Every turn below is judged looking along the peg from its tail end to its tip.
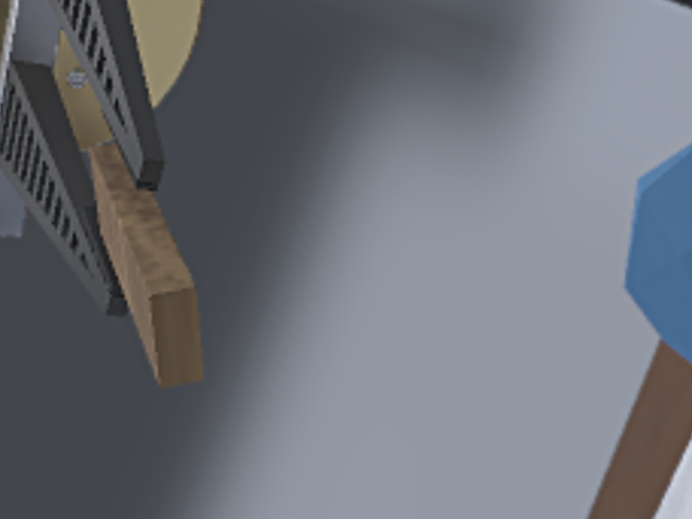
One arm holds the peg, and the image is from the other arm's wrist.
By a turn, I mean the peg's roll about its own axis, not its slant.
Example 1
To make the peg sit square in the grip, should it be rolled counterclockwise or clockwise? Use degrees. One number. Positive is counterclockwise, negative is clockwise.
19
